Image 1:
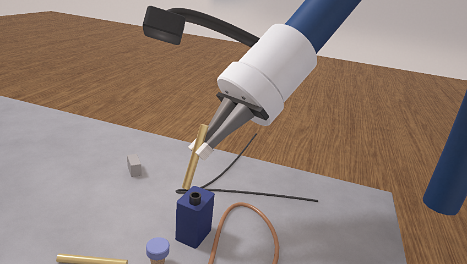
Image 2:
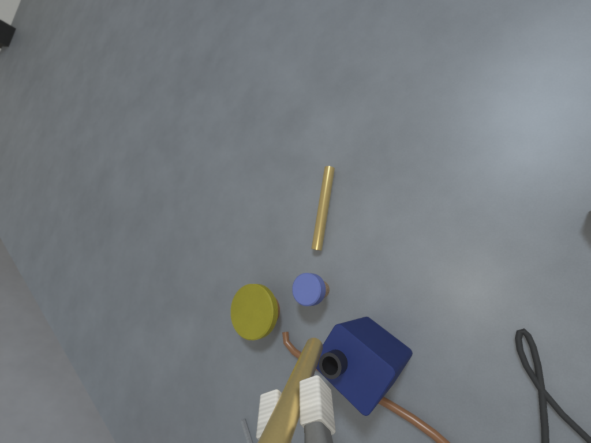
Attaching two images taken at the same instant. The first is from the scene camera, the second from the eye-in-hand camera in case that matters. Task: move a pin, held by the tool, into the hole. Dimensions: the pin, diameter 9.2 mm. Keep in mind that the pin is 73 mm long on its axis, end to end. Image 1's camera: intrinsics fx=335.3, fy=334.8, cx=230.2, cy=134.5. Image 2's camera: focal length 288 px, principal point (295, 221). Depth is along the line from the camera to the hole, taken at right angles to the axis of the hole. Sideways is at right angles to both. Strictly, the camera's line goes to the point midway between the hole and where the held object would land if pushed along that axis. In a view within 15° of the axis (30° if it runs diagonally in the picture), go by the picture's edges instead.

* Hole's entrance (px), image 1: (195, 195)
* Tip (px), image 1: (185, 187)
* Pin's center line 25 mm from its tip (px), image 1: (192, 166)
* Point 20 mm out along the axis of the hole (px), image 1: (196, 180)
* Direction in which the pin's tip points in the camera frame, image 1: [-0.30, 0.94, 0.14]
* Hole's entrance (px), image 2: (329, 365)
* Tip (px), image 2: (314, 346)
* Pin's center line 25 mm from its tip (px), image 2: (303, 371)
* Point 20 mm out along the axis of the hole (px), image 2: (313, 374)
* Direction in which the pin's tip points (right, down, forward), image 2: [0.25, -0.03, 0.97]
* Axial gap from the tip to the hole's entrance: 12.6 mm
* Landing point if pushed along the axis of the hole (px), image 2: (324, 342)
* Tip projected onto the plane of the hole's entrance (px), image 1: (185, 197)
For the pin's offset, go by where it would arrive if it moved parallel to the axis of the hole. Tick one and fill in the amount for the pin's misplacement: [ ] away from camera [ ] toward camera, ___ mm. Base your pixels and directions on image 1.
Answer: Toward camera, 4.1 mm
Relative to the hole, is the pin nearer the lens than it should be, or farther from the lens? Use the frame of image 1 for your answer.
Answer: Nearer
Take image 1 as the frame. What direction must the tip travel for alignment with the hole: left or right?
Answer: Right
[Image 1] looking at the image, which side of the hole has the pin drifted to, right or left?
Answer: left
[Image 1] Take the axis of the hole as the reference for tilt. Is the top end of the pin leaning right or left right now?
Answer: Right
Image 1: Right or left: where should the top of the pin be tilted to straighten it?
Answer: left
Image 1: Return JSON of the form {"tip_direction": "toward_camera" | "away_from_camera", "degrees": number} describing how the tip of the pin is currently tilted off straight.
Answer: {"tip_direction": "toward_camera", "degrees": 17}
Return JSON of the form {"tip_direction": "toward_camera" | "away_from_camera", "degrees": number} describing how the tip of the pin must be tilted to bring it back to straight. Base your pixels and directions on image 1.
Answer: {"tip_direction": "away_from_camera", "degrees": 17}
